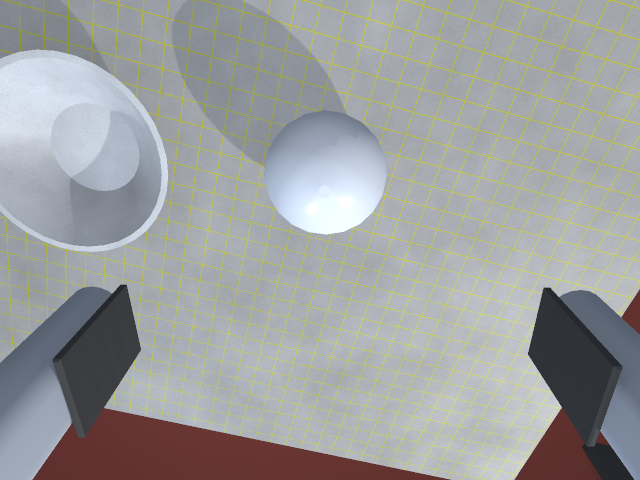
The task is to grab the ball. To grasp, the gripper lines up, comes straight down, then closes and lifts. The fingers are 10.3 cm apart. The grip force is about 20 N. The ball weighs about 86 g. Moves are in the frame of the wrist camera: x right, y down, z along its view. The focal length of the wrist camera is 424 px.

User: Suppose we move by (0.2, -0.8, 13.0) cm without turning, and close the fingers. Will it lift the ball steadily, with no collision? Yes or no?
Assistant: No

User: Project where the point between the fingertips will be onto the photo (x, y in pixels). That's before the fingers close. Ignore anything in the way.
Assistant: (329, 261)

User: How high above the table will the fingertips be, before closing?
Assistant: 4.2 cm

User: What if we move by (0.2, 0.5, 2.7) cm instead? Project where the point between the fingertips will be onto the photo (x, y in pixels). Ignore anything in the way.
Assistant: (336, 317)

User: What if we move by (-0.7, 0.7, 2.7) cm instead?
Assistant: (308, 324)

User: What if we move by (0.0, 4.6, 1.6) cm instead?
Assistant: (330, 465)

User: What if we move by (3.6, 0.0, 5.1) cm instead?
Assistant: (422, 294)

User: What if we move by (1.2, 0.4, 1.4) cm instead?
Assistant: (371, 324)

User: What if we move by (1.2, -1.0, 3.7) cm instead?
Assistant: (363, 269)

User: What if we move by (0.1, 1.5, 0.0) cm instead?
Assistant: (335, 378)

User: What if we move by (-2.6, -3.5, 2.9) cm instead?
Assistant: (249, 196)
